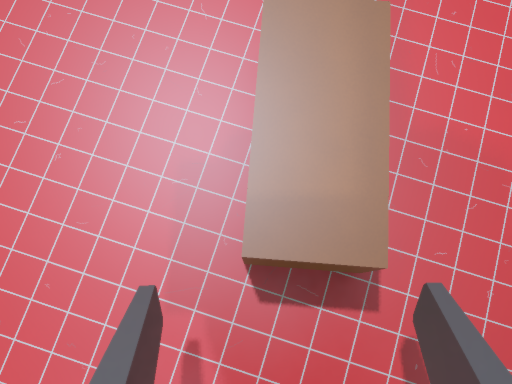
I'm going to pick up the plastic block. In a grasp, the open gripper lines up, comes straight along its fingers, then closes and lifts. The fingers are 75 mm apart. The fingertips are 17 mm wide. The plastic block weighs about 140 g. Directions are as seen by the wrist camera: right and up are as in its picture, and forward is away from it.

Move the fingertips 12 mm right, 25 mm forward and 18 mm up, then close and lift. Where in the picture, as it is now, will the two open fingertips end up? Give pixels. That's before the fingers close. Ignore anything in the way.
[209, 232] and [425, 230]

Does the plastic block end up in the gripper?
Yes

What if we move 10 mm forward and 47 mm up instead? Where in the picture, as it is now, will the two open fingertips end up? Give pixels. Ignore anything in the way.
[166, 144] and [406, 143]
